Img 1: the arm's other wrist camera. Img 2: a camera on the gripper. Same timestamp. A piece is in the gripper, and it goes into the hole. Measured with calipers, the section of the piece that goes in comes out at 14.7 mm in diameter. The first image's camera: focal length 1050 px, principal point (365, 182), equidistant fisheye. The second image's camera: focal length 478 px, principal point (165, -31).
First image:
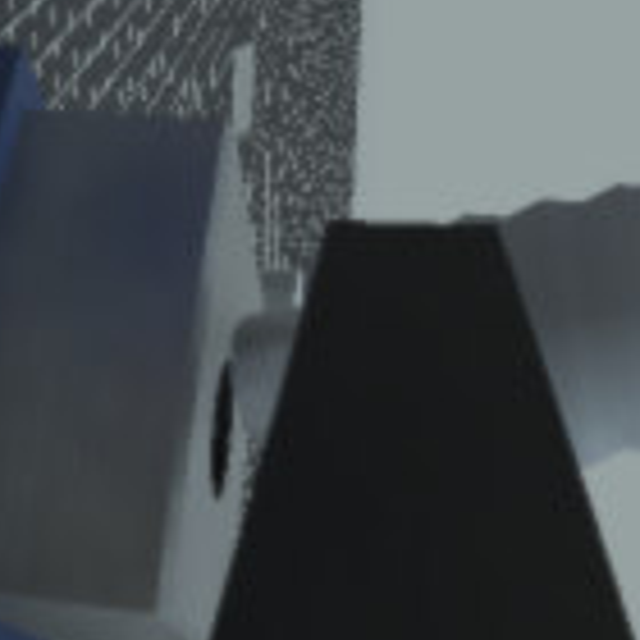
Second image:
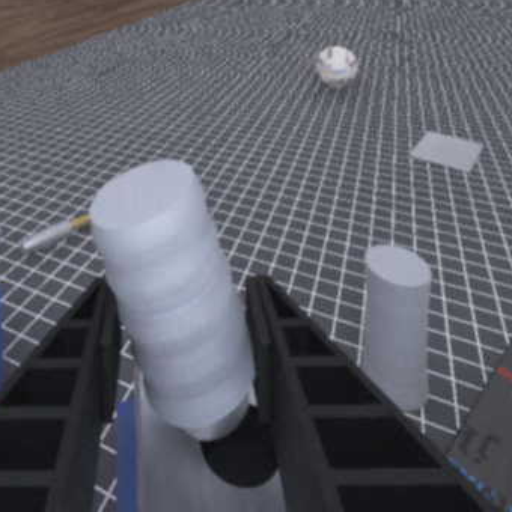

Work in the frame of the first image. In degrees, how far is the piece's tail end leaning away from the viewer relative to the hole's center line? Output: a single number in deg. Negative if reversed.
-15
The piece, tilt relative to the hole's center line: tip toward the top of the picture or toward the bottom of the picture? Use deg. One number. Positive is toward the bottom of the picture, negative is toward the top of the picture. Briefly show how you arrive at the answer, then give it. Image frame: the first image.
Tip at (255, 382)
30 mm back along its center line: (538, 336)
If it were straight, that would be at (540, 399)
The difference has a component of 59.0 px toward the top of the picture
At about 9.72 px/mm, that's 59.0 / 9.72 = 6.1 mm
Its tail end leans asin(6.1 / 30) = 12° that way, so its tip points toward the bottom of the picture
=> 12
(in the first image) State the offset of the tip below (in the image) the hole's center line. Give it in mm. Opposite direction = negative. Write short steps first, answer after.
Tip at (255, 382), hole at (222, 430)
Gap along the axis ≈ 3.5 mm
Pushed straight in, it lands at (223, 380)
Its miss has a component of 49.7 px toward the top of the picture
Scale that way ≈ 9.32 px/mm
Offset = 49.7 / 9.32 = 5.3 mm
=> -5.3
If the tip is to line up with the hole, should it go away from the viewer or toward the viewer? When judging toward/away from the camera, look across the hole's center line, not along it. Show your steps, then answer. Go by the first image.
The first image: tip at (255, 382), hole at (222, 430)
The second image: tip at (214, 403), hole at (240, 440)
Let g be the gap along the axis, d the offset away from the first image's camera, and s the offset downward in the first image
s ≈ -5.3 mm
In the first image it looks 3.1 mm out along the axis: 0.99 g + 0.14 d = 3.1
In the second image it looks -4.9 mm across the axis (right is positive): 0.84 d + 0.55 s = -4.9
Solving: g = 3.5 mm, d = -2.4 mm
=> away
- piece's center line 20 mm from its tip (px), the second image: (181, 307)
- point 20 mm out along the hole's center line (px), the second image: (240, 342)
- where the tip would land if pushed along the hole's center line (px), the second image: (214, 419)
